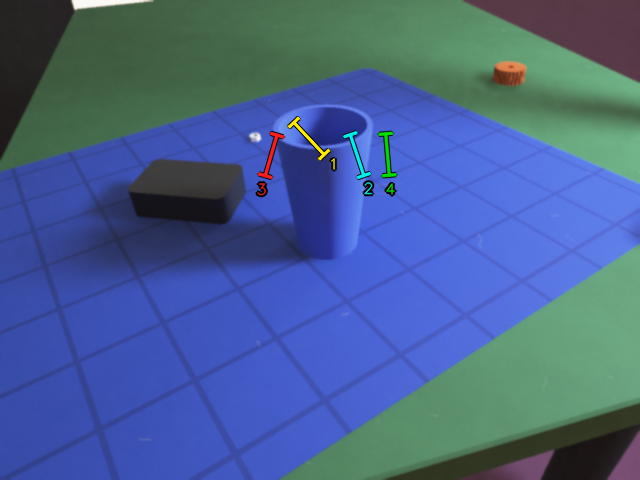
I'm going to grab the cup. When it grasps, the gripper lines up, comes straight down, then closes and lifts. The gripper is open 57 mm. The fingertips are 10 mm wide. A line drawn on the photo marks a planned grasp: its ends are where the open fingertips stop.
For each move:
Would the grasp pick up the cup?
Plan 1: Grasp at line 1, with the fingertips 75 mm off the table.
Yes.
